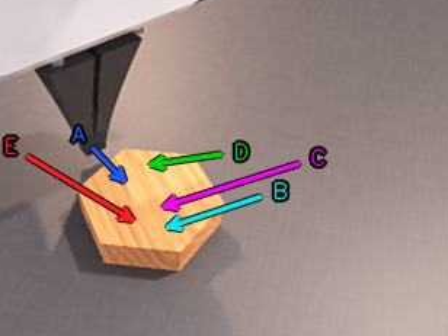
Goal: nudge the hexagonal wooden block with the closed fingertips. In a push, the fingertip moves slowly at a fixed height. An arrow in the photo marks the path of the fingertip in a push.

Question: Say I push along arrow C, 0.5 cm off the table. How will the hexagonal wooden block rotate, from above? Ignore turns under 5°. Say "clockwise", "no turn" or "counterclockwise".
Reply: no turn
